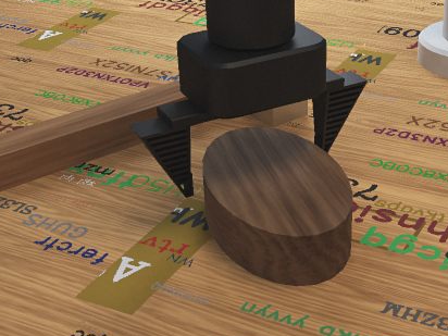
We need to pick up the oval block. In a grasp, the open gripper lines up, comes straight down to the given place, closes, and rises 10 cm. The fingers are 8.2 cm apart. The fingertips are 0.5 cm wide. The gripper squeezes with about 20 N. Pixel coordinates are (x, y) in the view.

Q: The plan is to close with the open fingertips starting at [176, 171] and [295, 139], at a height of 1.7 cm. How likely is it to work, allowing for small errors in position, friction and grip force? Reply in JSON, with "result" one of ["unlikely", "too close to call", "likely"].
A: {"result": "unlikely"}
